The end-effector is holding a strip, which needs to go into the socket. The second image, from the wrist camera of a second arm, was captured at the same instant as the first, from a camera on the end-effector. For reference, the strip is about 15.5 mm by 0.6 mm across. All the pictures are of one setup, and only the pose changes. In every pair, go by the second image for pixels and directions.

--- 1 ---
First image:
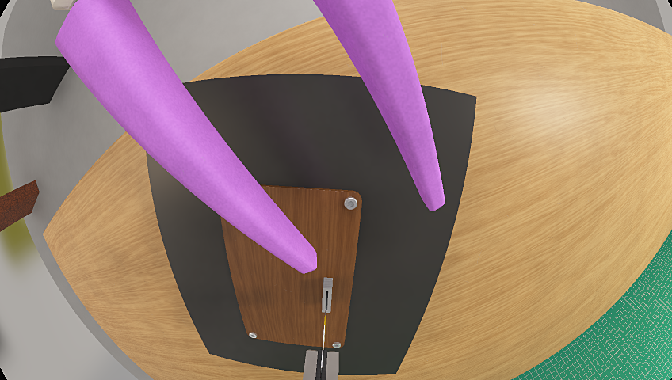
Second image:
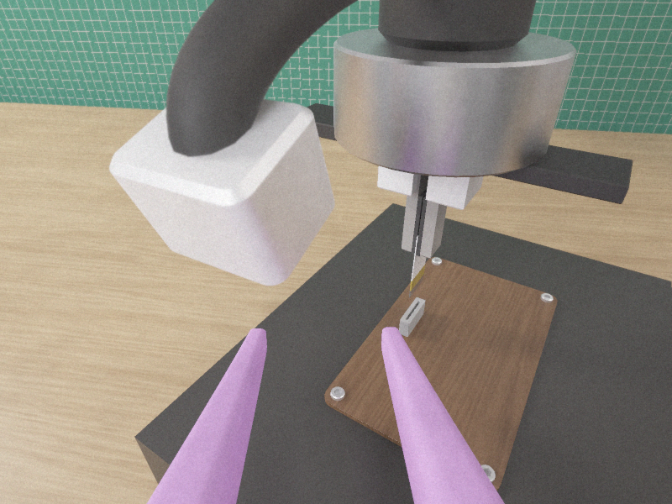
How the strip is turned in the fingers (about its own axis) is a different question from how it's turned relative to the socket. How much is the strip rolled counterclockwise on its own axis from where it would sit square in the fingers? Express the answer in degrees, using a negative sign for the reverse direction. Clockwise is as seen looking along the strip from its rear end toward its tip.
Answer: 0

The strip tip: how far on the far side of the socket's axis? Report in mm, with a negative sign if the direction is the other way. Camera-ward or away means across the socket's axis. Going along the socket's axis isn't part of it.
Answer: 0.0
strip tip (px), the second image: (416, 288)

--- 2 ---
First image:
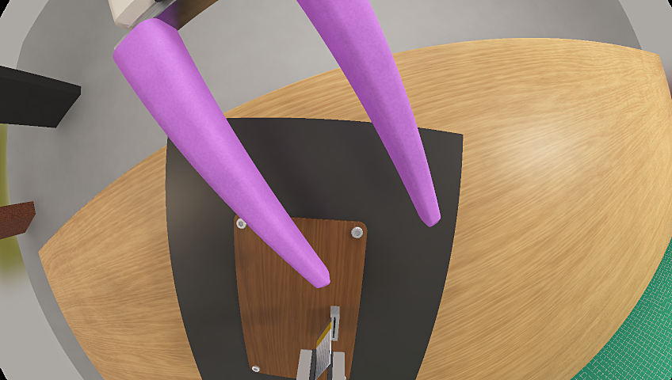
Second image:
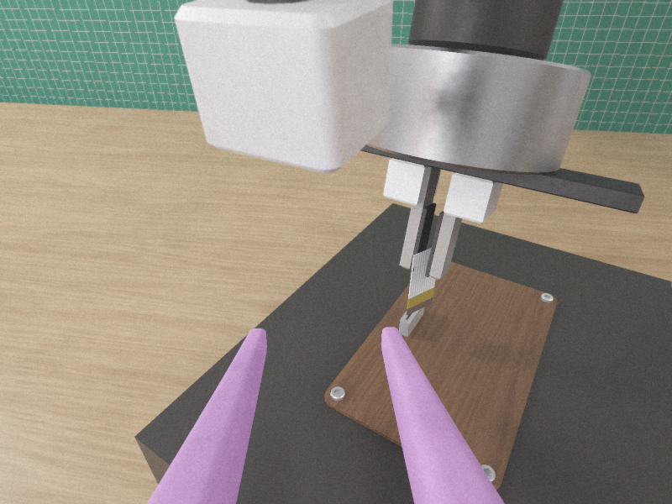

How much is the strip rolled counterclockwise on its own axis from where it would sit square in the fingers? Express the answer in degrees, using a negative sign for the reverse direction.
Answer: -25

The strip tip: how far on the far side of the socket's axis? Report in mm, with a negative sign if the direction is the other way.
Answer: -8.6
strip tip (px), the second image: (419, 309)

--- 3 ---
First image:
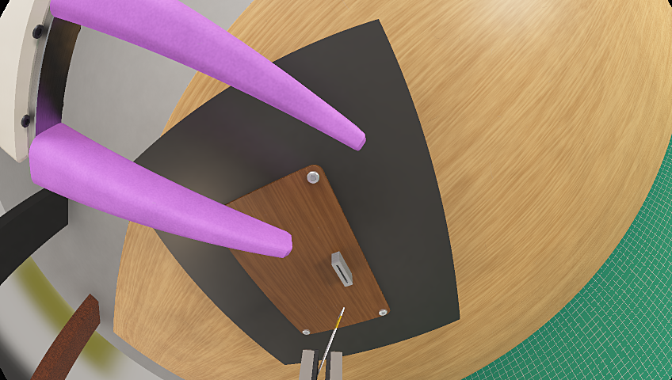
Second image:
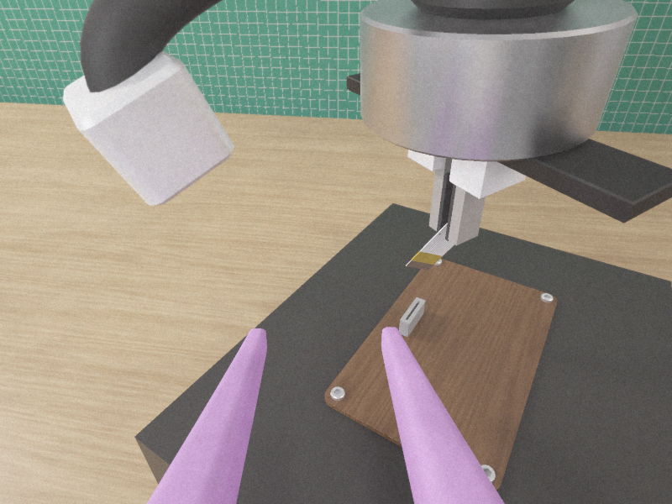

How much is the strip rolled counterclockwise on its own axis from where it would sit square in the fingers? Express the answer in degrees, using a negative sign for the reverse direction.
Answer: -3

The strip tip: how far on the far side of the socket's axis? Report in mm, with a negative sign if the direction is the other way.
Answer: -2.4
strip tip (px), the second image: (417, 267)

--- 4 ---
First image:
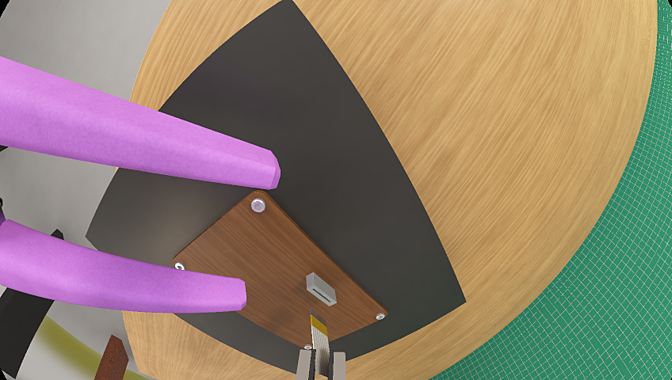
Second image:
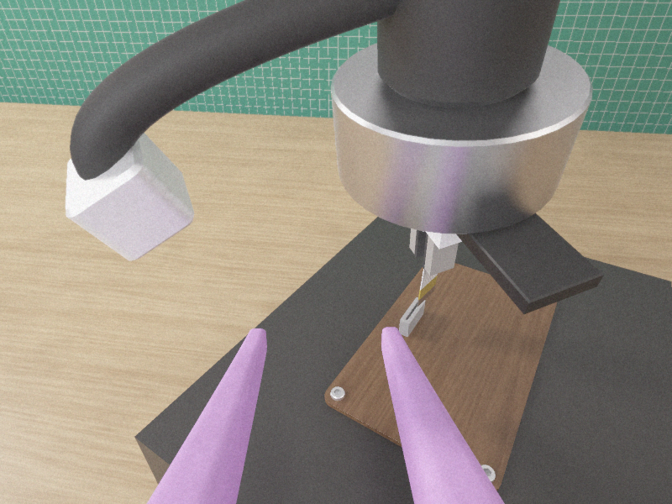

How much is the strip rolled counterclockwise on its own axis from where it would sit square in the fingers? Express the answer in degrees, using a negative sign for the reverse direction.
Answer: 29
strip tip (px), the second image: (425, 298)
